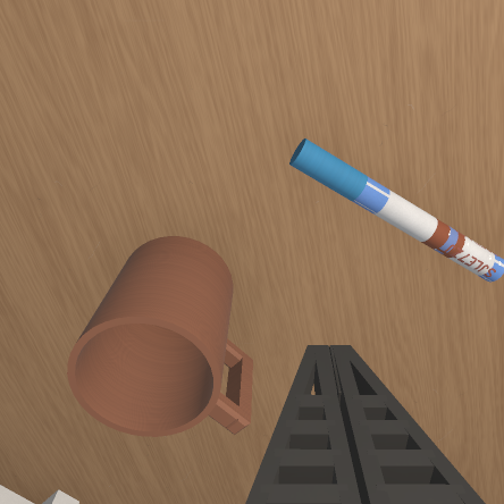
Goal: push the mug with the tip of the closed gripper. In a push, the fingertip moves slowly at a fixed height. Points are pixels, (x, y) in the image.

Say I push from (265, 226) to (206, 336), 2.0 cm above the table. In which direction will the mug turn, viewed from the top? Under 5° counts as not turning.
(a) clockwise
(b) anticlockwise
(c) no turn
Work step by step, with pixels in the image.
In the image, it goes mostly down.
The center of mass is at (174, 327). Projected to the push's height, it's at (179, 310).
The push's line passes right of the center of mass.
Pushing down, right of the center of mass, turns it clockwise.
Answer: a
